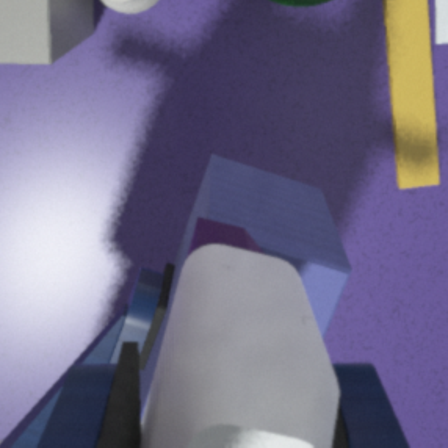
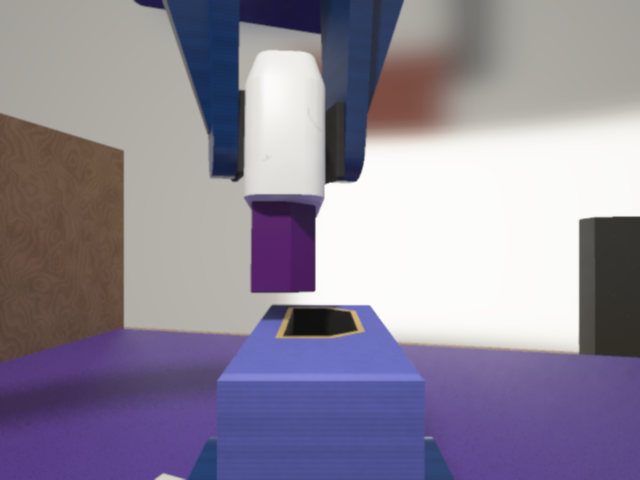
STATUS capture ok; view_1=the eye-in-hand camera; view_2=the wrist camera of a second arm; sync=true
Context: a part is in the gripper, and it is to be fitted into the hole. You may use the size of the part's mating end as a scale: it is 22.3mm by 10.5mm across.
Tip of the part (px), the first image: [215, 304]
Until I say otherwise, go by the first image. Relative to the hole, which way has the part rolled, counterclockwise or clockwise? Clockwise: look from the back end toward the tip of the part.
Counterclockwise
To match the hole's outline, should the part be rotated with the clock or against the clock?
with
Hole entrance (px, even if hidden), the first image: [242, 353]
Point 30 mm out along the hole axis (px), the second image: [321, 137]
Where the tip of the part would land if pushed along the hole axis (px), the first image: [215, 289]
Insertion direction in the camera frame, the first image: [0.00, -0.20, 0.98]
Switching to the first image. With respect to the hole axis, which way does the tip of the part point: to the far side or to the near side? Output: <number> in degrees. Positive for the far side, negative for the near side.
5
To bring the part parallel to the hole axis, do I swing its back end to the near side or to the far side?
Far side
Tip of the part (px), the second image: [285, 290]
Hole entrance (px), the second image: [321, 320]
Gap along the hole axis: 3.8 mm
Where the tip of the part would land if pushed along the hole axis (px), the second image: [285, 311]
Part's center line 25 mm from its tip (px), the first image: [220, 428]
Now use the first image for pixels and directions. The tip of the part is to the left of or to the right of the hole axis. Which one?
Left
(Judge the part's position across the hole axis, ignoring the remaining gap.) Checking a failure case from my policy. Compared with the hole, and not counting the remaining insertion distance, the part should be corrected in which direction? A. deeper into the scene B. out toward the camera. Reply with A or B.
A
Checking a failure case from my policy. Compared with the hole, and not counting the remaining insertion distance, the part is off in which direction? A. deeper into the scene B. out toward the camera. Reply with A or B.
B
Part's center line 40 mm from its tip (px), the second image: [286, 81]
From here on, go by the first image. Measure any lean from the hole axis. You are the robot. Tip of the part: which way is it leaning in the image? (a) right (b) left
b
